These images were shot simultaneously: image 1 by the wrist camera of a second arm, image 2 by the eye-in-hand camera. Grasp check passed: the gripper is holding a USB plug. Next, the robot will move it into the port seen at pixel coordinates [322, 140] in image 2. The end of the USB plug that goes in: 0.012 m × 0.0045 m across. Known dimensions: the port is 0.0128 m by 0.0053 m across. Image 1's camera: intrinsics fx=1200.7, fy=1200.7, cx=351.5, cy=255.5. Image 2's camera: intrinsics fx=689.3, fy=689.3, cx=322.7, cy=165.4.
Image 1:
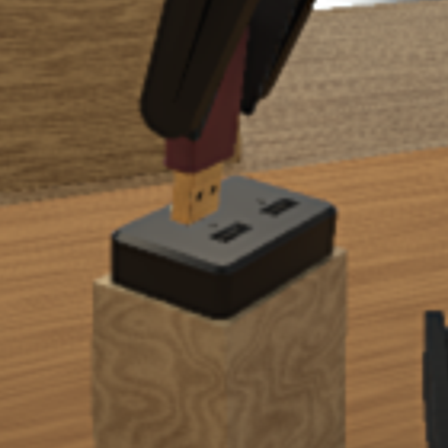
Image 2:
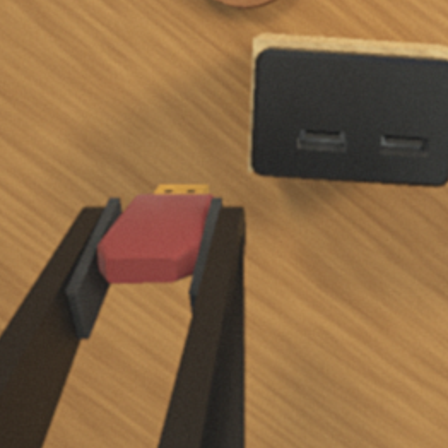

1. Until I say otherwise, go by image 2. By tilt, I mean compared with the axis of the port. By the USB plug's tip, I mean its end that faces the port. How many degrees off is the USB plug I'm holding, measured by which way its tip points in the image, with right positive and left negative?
-2°
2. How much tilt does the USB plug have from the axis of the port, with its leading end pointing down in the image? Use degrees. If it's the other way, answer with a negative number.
-1
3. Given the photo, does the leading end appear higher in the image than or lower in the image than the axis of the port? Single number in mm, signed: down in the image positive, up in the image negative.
9.6
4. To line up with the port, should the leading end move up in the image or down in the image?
up
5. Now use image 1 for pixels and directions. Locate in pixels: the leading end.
(194, 215)
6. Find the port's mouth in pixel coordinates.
(231, 232)
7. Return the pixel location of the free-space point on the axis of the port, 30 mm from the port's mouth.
(239, 113)
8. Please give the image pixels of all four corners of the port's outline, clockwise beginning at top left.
(207, 237), (237, 221), (254, 227), (225, 243)
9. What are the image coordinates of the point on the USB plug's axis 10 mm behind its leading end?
(199, 170)
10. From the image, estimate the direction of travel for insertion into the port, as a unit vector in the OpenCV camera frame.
[-0.10, 0.91, 0.40]
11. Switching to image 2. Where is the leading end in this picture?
(184, 193)
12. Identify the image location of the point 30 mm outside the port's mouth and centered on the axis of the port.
(322, 166)
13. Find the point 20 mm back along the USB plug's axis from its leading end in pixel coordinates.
(169, 219)
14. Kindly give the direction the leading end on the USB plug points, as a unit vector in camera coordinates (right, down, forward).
[-0.03, -0.25, 0.97]
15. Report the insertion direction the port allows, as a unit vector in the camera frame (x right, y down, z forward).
[0.00, -0.23, 0.97]
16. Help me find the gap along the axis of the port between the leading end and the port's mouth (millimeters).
18.0
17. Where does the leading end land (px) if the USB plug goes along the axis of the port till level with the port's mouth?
(197, 175)
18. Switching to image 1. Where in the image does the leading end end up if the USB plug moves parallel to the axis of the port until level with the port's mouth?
(190, 292)
